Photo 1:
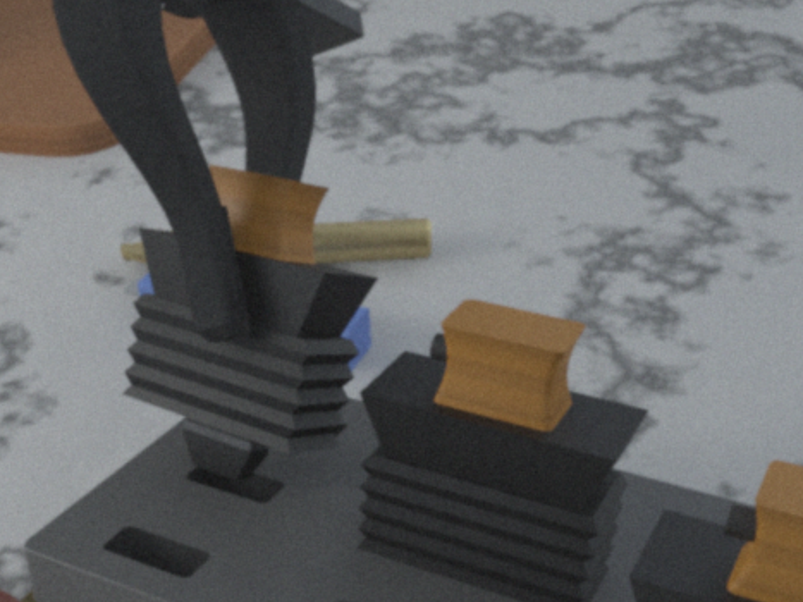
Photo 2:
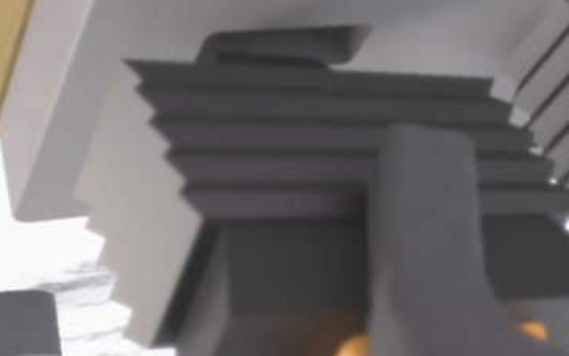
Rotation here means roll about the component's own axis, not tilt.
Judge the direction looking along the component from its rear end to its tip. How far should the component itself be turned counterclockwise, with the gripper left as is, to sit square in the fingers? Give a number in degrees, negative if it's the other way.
8
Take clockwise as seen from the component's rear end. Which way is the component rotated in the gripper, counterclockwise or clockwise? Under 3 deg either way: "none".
Clockwise
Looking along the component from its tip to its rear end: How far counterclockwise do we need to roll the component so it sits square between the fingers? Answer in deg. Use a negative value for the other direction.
-8
